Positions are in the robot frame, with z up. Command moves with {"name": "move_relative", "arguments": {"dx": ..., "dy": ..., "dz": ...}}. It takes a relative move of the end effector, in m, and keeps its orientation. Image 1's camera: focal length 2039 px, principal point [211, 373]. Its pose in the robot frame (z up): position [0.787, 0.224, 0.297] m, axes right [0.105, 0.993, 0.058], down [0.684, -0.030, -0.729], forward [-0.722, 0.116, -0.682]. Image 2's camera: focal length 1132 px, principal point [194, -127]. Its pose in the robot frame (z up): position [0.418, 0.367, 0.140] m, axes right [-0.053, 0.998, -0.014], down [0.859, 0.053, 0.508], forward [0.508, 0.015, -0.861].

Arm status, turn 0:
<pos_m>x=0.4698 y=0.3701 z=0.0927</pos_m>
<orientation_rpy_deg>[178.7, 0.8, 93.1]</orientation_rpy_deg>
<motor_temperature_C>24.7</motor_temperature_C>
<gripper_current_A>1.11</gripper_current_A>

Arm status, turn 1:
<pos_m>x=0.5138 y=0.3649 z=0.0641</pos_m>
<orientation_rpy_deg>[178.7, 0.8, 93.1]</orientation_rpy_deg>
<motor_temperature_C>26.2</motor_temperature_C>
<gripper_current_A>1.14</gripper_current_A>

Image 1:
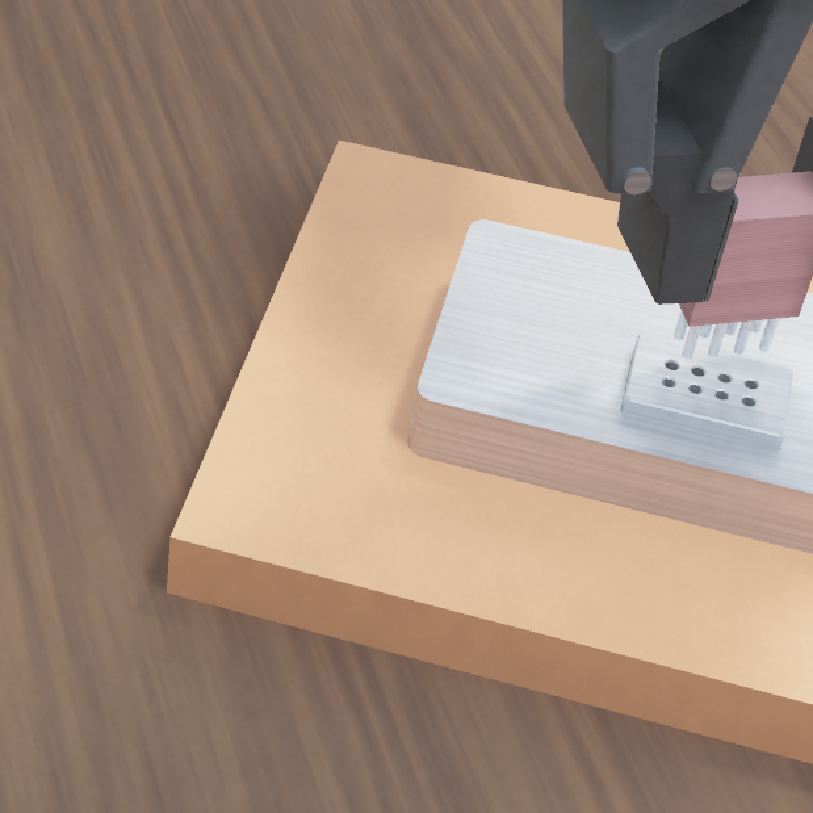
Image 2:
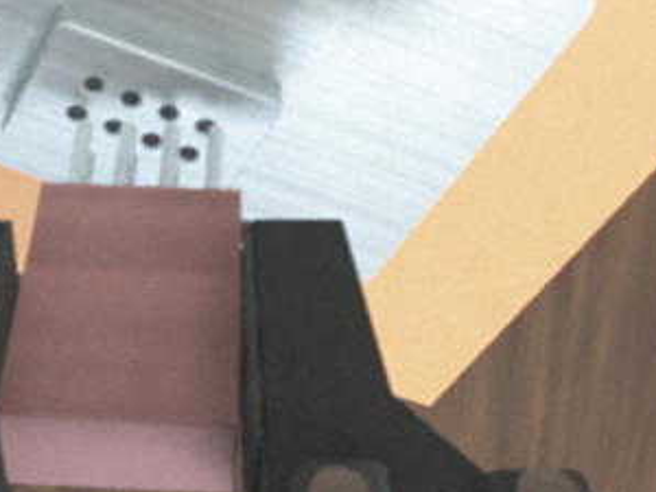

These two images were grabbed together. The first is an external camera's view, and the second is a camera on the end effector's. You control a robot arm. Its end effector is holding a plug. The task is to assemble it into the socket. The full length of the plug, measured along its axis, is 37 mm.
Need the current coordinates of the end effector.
x=0.5138 y=0.3649 z=0.0641
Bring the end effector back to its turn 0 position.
{"name": "move_relative", "arguments": {"dx": -0.0440, "dy": 0.0052, "dz": 0.0286}}
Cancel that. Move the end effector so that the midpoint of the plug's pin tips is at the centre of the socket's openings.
{"name": "move_relative", "arguments": {"dx": 0.0034, "dy": -0.0015, "dz": -0.0073}}
